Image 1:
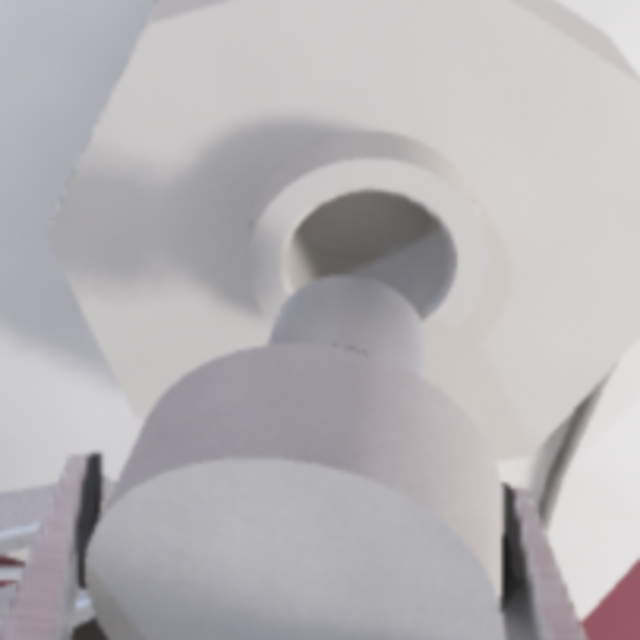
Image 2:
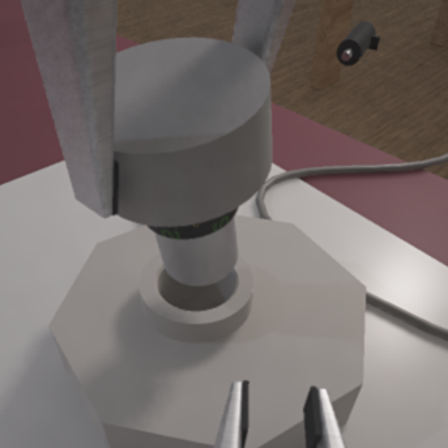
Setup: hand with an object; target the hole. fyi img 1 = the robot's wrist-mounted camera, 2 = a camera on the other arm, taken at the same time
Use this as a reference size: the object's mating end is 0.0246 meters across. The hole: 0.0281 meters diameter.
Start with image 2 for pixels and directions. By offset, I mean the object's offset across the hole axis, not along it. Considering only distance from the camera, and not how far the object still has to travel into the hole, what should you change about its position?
Move it farther from the camera
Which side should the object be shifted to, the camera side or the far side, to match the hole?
The far side, 5 mm.
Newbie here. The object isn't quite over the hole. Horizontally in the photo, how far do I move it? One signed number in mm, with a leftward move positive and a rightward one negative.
+2 mm
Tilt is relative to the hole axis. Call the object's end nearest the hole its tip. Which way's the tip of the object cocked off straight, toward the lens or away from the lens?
Away
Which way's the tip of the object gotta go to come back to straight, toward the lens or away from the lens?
Toward
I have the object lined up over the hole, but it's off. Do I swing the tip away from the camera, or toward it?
Toward the camera.
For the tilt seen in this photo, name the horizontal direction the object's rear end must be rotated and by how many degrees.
Right, 7°
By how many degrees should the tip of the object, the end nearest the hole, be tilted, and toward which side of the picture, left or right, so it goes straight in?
7° to the left
